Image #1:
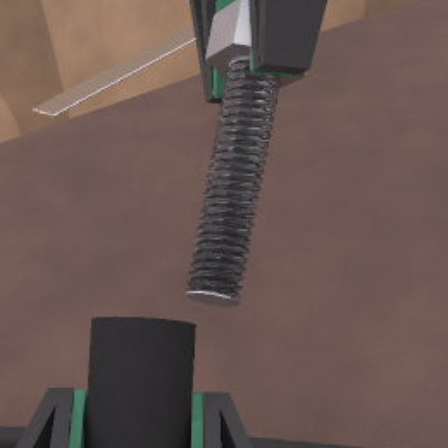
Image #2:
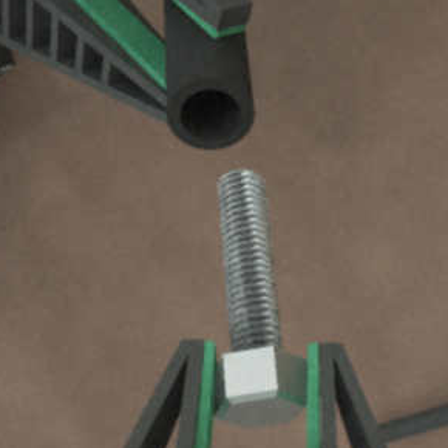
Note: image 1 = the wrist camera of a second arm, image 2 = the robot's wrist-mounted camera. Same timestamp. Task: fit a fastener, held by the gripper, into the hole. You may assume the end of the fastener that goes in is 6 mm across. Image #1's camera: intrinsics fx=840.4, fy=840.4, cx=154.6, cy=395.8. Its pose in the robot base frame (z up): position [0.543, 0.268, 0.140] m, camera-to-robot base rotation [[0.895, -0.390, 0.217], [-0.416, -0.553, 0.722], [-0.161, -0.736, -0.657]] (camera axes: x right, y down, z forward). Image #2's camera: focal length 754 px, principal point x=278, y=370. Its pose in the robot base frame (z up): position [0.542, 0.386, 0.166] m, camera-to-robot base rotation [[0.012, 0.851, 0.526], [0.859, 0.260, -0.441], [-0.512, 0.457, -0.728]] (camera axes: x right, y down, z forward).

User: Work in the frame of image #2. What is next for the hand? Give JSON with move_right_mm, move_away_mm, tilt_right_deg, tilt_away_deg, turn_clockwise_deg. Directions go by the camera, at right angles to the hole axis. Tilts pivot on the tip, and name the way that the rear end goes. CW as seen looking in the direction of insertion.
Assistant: {"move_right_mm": -3.0, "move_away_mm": -8.0, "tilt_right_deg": 0, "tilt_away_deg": -8, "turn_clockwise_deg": 0}
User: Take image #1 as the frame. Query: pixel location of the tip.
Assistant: x=211, y=300
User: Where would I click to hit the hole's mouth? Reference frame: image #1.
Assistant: x=143, y=322
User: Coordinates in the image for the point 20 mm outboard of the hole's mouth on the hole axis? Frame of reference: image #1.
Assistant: x=155, y=120
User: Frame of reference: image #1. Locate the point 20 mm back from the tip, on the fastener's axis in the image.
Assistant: x=246, y=116
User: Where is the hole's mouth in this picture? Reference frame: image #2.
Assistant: x=210, y=115
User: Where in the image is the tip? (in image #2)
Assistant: x=241, y=183
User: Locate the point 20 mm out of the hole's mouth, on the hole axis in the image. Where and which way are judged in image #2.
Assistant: x=219, y=244
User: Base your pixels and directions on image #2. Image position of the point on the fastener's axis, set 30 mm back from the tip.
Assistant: x=261, y=407
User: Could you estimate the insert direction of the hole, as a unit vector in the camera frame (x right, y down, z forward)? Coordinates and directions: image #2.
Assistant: [-0.09, -0.84, 0.53]
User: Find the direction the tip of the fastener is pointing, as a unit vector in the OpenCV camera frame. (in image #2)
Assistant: [-0.09, -0.91, 0.41]
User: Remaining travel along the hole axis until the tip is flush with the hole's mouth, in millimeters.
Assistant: 3 mm
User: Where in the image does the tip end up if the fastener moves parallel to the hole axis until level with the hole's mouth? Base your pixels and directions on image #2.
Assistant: x=239, y=166
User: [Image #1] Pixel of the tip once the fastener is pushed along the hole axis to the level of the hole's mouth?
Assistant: x=210, y=330
